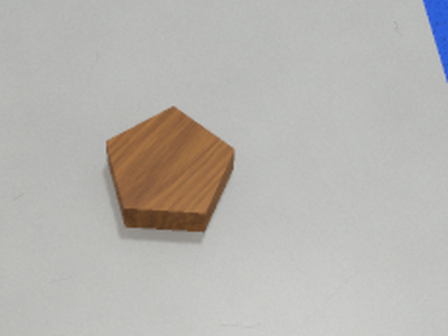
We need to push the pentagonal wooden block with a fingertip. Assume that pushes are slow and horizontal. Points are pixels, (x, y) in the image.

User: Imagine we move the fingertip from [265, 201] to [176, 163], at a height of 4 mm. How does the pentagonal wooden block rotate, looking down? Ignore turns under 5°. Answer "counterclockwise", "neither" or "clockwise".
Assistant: counterclockwise

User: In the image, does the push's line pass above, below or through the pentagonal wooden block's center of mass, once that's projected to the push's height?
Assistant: Above it

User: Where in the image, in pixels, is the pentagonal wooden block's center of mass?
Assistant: [168, 172]

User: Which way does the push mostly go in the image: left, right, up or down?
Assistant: left
